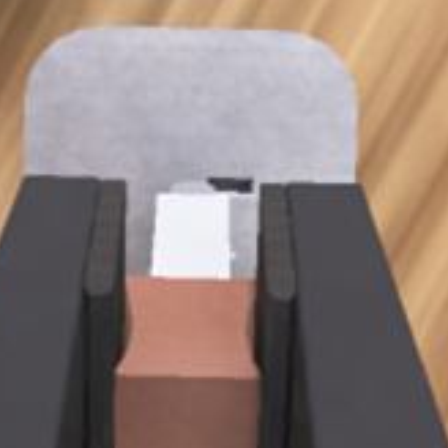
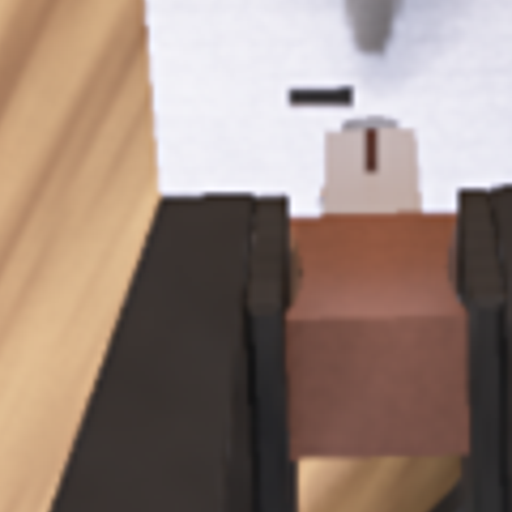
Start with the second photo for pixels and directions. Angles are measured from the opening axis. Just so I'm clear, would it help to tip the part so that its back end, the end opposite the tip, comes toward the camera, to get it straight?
No
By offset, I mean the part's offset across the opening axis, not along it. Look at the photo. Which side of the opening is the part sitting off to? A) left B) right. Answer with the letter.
B
